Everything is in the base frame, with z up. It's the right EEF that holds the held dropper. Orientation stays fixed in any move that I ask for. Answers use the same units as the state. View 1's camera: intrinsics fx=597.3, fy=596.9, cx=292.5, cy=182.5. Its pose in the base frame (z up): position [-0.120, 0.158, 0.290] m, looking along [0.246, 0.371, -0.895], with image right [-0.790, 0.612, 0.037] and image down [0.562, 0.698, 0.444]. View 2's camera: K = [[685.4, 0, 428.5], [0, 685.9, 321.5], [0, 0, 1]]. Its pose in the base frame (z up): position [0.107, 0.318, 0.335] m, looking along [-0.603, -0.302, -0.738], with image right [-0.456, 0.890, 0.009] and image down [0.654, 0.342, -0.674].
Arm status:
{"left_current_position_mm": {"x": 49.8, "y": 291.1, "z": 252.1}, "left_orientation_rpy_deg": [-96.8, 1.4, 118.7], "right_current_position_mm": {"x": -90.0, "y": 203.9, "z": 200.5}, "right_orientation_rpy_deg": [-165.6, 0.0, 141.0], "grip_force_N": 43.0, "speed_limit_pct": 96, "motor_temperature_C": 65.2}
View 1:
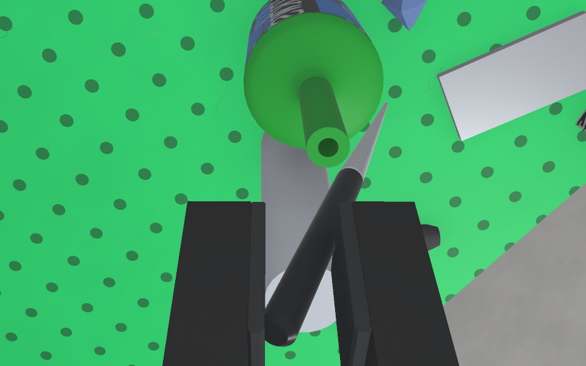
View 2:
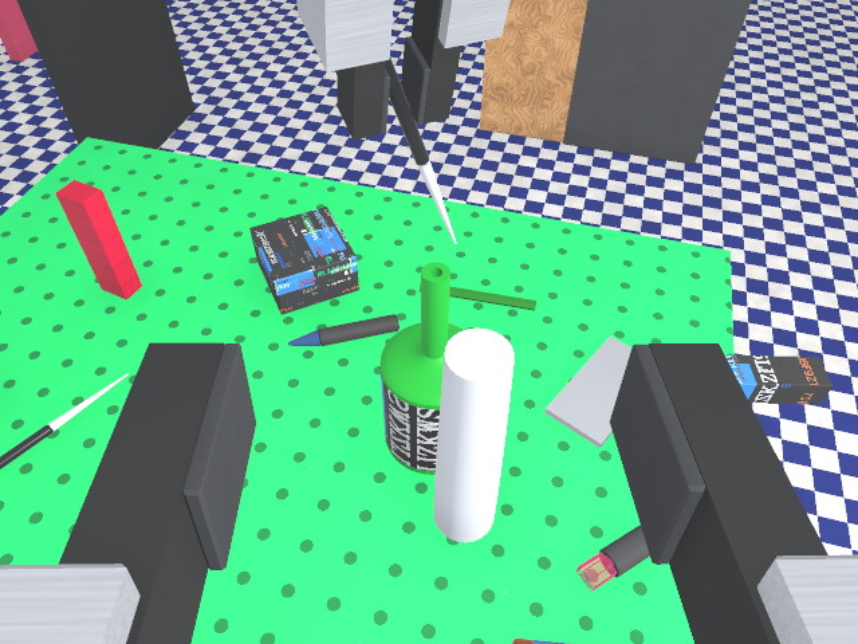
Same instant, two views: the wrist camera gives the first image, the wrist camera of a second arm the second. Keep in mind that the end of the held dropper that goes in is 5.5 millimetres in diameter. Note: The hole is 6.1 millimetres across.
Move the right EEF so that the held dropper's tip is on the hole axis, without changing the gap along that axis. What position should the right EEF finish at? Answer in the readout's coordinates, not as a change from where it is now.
{"x": -68.9, "y": 204.5, "z": 200.5}

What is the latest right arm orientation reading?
[-165.6, 0.0, 141.0]

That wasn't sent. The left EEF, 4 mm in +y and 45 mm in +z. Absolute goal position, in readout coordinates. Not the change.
{"x": 49.8, "y": 295.1, "z": 297.1}
